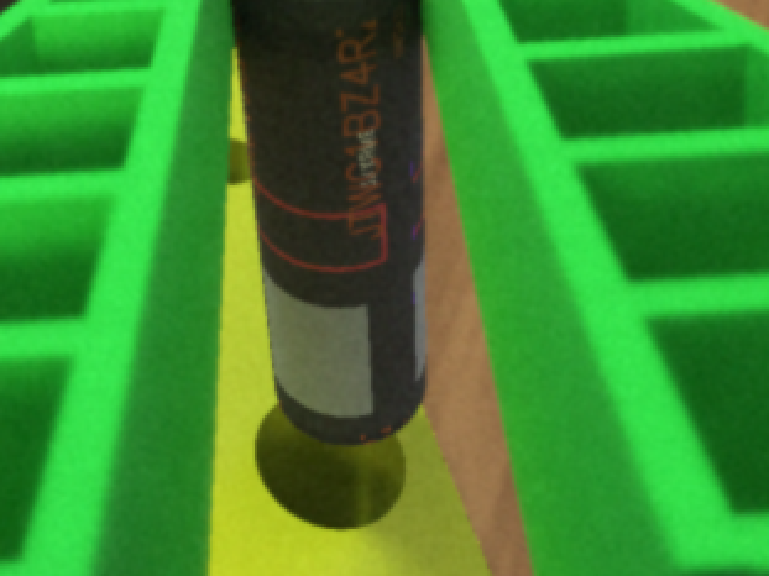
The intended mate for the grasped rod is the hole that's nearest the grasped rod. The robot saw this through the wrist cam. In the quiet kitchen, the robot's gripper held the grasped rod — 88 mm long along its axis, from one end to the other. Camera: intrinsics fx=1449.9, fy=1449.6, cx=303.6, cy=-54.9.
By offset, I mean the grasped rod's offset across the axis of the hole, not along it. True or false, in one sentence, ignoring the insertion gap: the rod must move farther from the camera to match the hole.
False, it must not move farther from the camera.

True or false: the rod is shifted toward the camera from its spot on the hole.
False

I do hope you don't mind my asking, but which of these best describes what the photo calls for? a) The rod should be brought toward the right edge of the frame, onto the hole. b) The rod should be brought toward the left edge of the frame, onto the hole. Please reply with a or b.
a

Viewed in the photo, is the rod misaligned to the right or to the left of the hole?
Left

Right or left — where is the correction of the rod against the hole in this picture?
Right

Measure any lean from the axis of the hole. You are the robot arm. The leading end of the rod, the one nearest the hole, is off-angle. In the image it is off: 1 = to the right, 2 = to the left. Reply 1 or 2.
1
